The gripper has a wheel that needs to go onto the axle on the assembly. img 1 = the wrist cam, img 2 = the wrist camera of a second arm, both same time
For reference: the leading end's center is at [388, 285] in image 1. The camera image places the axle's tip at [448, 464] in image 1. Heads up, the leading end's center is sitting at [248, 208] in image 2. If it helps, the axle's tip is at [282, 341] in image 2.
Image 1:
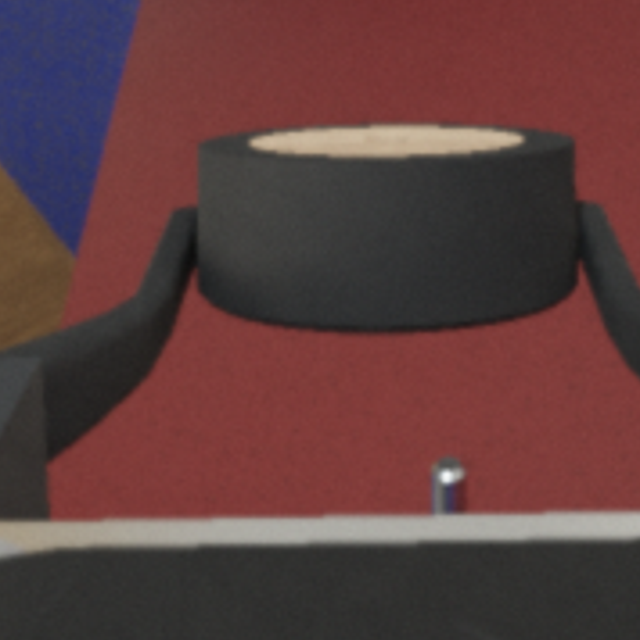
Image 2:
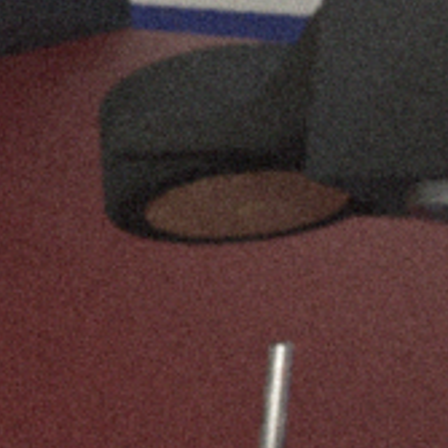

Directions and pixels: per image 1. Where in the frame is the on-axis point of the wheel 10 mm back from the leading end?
[386, 176]
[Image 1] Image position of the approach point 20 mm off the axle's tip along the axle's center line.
[448, 261]
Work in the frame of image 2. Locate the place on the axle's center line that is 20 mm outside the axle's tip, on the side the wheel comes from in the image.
[297, 185]
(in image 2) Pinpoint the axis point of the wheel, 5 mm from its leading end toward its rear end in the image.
[244, 170]
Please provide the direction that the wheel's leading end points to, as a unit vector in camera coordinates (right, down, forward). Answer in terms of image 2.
[0.11, 0.95, -0.28]
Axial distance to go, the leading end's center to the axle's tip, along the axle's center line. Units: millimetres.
16.1 mm
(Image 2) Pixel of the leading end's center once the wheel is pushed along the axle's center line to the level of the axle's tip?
[234, 337]
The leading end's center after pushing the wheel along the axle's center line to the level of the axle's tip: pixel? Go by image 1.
[389, 442]
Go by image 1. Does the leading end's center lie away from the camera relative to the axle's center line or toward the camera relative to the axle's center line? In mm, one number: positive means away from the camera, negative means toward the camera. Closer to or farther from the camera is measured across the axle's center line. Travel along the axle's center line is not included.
3.2
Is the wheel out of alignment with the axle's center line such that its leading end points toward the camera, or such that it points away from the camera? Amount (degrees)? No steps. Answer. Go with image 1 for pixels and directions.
15.1° toward
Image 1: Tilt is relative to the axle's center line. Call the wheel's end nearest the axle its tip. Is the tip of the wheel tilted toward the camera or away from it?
toward
